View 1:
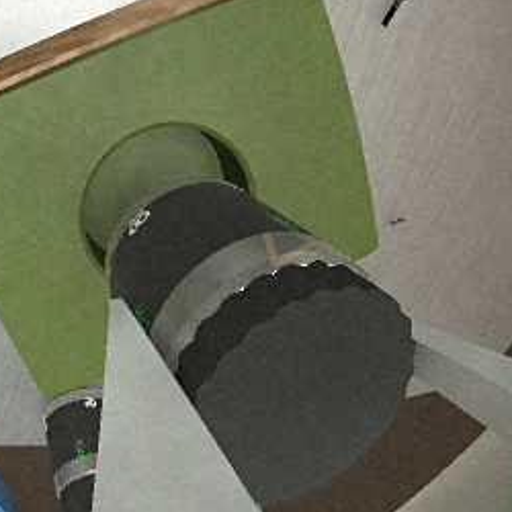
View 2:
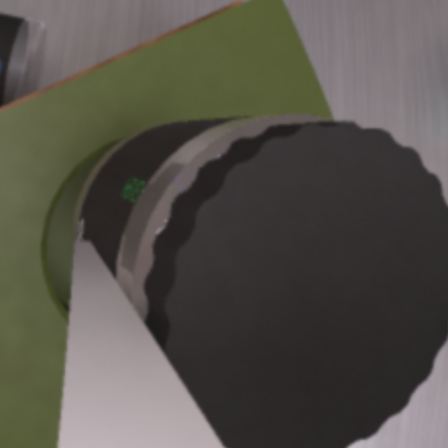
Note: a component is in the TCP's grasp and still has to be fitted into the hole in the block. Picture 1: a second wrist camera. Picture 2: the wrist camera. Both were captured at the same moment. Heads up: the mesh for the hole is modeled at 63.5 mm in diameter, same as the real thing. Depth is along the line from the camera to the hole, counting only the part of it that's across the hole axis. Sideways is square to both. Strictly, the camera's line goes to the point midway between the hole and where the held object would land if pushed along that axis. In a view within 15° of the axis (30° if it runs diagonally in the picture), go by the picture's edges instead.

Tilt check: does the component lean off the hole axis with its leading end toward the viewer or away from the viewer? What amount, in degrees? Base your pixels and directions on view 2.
0 deg

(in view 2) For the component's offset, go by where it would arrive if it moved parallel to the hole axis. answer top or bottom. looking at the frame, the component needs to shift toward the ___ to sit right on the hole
bottom

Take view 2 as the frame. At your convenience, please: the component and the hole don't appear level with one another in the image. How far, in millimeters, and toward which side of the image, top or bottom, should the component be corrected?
Toward the bottom, 7 mm

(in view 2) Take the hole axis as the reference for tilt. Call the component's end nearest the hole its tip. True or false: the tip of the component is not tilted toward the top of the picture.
False

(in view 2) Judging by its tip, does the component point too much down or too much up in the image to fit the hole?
up

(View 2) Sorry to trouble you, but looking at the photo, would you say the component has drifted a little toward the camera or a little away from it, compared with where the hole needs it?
toward

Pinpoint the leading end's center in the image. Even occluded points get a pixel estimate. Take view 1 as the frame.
[189, 260]

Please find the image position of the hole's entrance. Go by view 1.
[171, 215]

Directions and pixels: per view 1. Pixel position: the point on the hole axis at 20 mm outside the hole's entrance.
[188, 235]

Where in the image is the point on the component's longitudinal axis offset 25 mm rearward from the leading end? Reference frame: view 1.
[216, 292]

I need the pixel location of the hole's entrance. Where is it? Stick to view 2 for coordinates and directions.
[152, 246]

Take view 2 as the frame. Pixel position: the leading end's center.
[176, 229]

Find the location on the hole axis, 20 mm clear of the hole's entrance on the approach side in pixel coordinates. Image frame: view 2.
[173, 256]

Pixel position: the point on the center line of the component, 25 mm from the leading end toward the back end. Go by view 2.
[208, 244]

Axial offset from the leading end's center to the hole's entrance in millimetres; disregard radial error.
23 mm

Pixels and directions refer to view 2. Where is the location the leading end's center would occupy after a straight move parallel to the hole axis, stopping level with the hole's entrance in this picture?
[152, 221]

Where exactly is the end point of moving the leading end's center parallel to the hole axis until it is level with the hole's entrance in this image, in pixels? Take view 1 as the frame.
[170, 235]
